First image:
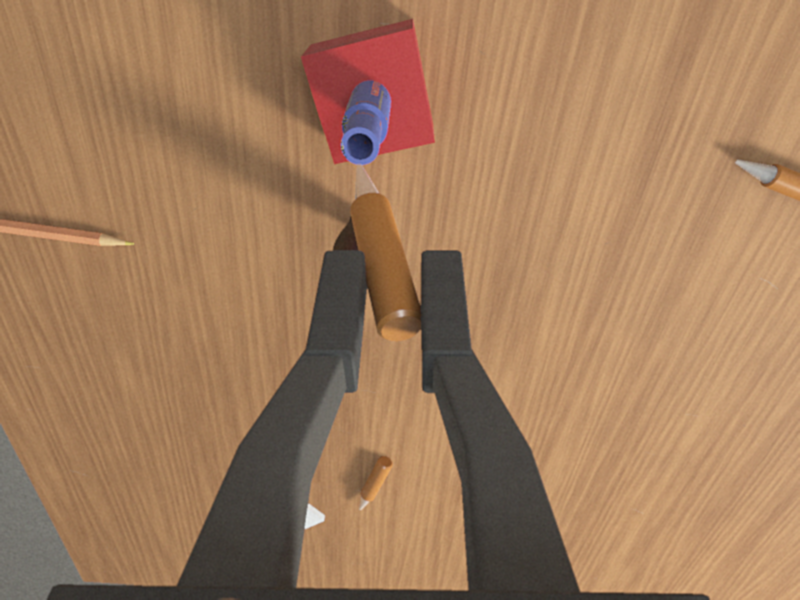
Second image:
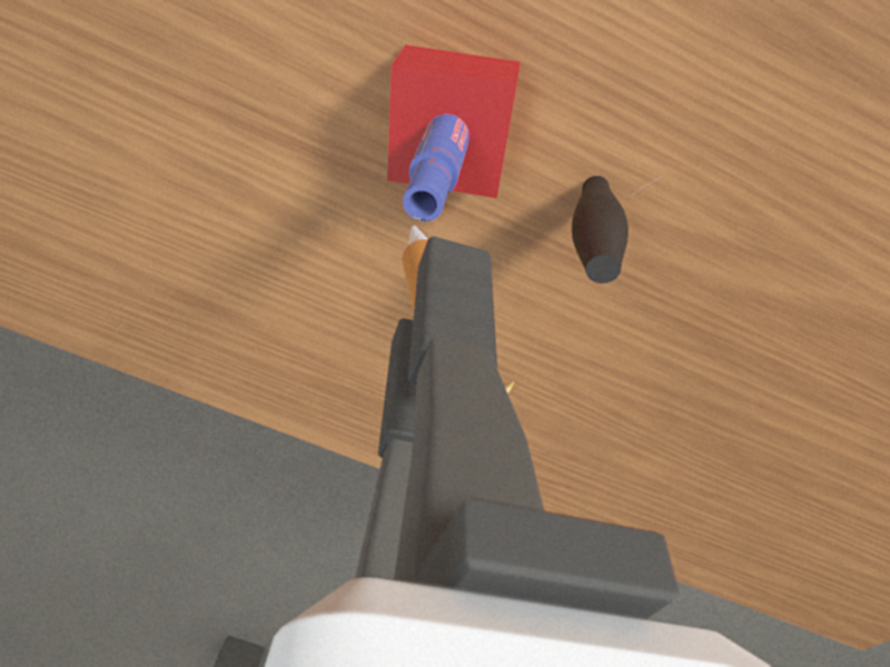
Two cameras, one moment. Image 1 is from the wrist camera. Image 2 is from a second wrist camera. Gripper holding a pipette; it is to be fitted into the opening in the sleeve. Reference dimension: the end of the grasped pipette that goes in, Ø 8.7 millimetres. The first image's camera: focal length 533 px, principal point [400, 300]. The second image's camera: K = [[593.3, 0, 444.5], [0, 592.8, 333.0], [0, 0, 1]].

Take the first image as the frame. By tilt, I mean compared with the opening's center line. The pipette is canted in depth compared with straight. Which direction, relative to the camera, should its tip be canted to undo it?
Away from the camera
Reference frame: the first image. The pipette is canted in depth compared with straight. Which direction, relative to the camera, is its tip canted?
Toward the camera
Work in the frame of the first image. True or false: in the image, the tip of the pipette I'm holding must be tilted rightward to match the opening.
True
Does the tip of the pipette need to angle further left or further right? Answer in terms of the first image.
Further right
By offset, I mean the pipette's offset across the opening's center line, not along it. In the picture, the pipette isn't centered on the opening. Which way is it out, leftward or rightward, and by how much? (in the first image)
Rightward, 1.1 mm
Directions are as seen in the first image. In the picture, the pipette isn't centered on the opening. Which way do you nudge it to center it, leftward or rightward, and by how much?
Leftward, 1.1 mm
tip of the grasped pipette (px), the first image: [359, 165]
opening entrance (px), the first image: [360, 146]
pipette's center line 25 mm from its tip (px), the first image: [372, 218]
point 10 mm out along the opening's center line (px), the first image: [357, 157]
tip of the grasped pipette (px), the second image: [413, 228]
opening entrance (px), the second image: [423, 203]
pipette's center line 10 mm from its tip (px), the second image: [418, 242]
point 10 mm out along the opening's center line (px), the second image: [417, 219]
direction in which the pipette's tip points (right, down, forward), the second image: [-0.17, -0.54, 0.83]
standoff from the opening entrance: 17.2 mm
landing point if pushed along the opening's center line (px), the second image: [423, 200]
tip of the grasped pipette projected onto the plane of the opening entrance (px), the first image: [363, 146]
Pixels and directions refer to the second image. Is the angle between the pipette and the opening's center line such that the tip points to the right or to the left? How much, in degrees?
14.3° left
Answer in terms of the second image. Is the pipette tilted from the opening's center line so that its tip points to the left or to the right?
left
